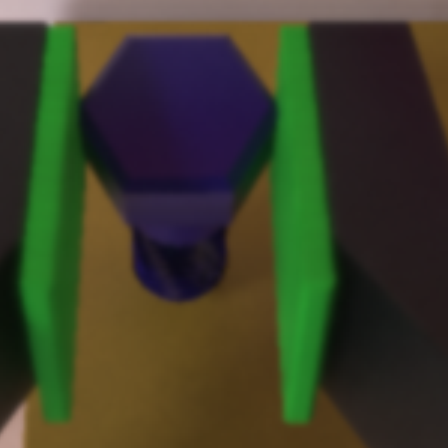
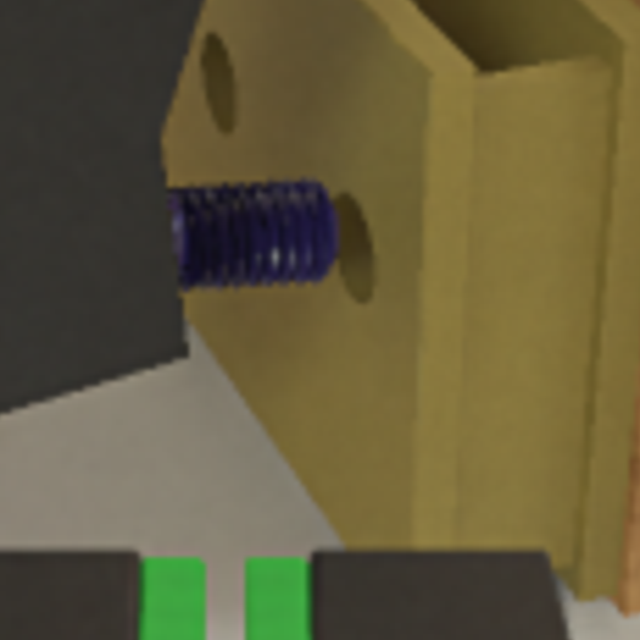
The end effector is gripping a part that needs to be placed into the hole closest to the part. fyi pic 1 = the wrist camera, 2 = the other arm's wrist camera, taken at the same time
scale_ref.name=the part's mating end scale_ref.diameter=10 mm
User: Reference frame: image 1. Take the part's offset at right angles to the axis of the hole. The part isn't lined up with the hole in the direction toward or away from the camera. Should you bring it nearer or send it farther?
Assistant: Farther
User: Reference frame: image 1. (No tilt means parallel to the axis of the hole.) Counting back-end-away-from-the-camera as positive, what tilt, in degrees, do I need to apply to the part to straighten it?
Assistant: 8 degrees
